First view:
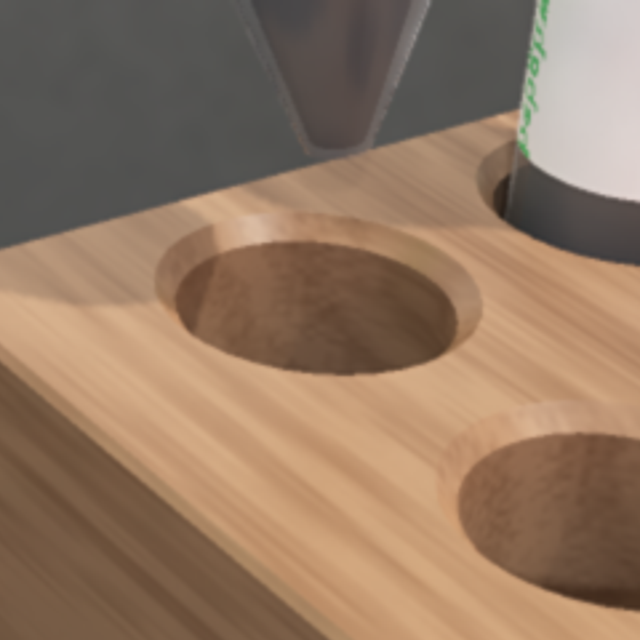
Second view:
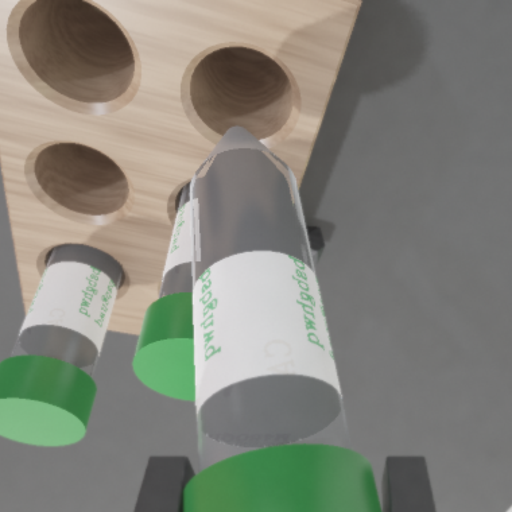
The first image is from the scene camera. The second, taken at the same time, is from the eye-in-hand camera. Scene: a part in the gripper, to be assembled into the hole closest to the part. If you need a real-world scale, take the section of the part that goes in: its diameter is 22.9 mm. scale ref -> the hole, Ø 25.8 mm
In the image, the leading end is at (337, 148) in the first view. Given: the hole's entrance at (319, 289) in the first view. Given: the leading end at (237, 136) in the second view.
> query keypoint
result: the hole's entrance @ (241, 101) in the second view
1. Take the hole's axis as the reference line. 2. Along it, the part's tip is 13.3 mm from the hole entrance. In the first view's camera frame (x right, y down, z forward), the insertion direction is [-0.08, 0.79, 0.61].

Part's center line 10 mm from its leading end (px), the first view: (333, 34)
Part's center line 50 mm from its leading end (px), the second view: (257, 297)
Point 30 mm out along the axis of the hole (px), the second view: (229, 178)
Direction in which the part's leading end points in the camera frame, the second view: [-0.16, -0.78, 0.60]
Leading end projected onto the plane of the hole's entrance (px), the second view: (242, 105)
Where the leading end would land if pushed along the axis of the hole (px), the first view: (323, 284)
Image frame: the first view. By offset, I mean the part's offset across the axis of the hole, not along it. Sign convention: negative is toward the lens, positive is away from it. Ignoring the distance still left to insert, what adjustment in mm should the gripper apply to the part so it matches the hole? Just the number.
-0.9
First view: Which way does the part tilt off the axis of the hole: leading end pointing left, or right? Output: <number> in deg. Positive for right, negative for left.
8
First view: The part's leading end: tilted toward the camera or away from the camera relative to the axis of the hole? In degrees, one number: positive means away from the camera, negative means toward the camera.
-5
